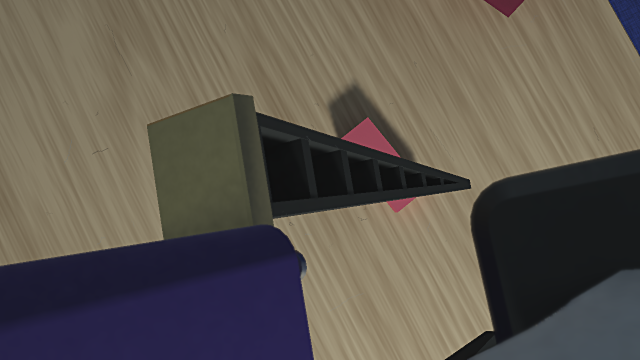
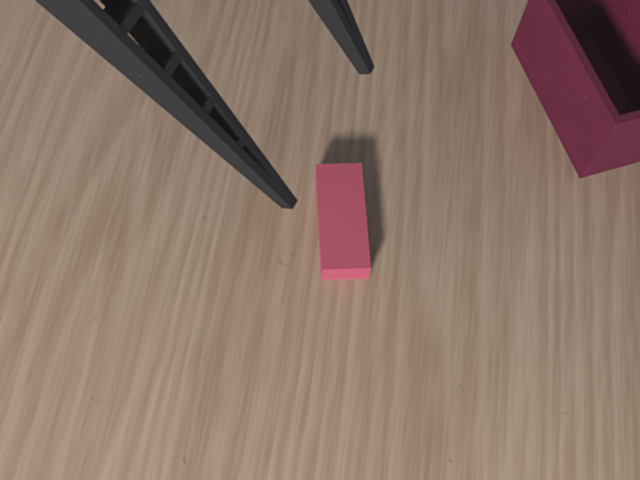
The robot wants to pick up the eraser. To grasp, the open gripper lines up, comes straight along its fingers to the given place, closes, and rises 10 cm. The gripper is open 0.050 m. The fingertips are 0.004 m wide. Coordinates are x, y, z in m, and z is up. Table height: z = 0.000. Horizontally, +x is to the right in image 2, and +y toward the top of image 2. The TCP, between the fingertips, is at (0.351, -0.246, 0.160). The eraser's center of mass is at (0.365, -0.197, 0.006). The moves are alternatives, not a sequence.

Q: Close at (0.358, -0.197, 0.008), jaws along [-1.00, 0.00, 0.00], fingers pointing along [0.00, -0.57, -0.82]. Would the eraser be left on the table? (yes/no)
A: no

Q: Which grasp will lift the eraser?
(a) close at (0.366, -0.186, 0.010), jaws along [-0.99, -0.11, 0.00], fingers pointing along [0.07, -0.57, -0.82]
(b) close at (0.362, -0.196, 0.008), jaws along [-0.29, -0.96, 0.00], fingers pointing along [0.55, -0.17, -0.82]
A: (a)

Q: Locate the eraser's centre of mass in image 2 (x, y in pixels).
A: (341, 220)

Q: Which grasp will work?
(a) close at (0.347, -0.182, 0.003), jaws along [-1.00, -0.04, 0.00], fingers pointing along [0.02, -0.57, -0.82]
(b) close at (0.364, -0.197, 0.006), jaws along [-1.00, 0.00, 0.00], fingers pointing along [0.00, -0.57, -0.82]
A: (b)

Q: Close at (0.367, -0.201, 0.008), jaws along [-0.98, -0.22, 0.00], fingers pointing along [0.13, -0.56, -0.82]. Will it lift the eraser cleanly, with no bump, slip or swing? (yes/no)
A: yes
